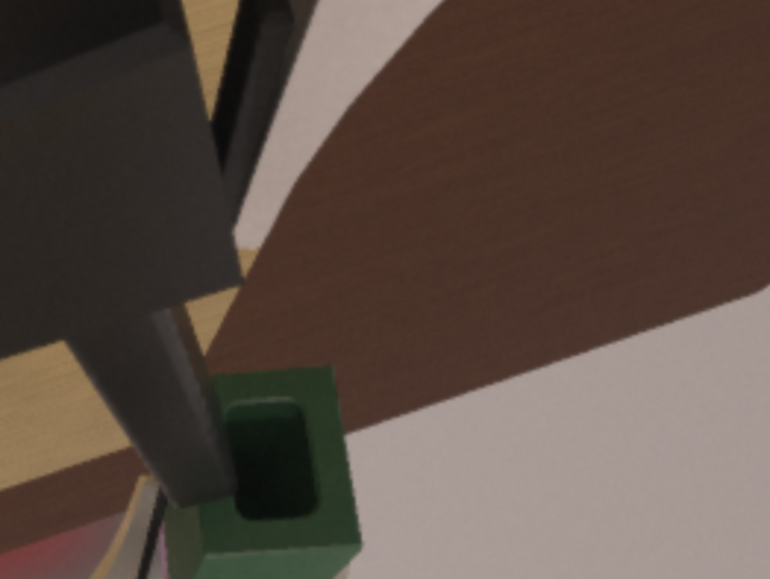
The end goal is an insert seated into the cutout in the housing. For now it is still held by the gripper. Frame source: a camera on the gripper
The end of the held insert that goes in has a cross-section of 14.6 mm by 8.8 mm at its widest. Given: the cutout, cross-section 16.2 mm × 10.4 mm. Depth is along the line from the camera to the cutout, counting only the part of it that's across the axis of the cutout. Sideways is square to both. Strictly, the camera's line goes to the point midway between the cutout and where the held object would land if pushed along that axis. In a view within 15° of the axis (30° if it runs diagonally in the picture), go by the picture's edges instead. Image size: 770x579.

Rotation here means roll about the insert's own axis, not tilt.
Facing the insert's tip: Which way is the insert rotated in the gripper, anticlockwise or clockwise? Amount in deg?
Clockwise, 6 degrees
